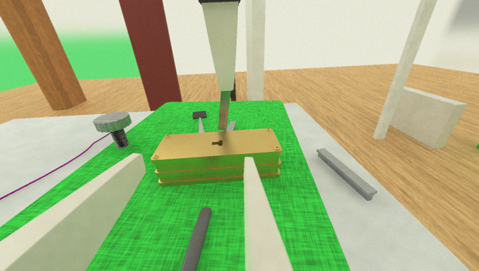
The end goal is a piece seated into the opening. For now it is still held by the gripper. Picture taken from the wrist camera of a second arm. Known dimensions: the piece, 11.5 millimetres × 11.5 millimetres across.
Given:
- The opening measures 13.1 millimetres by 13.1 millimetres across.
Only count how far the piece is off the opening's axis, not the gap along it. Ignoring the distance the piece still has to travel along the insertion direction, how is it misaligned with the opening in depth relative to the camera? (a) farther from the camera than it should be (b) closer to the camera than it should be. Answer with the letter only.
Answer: a
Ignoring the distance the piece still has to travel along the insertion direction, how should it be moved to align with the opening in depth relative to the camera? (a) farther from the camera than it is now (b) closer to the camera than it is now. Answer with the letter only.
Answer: b
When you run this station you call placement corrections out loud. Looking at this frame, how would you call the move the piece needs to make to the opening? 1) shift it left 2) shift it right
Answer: 1
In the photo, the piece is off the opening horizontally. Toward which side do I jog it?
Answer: The left side
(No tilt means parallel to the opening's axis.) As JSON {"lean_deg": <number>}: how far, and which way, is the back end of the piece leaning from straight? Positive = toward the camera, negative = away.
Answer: {"lean_deg": 11.1}
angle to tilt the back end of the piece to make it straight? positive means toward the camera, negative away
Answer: -11.1°
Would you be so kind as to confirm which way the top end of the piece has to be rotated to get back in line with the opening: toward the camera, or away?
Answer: Away
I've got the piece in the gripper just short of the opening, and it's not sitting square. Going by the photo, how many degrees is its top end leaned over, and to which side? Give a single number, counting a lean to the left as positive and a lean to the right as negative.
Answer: -8.6°
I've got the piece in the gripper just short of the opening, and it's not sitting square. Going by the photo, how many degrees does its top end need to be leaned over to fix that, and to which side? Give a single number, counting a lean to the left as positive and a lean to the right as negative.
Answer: 8.6°
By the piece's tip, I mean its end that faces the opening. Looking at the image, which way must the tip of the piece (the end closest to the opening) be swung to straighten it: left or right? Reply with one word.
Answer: right
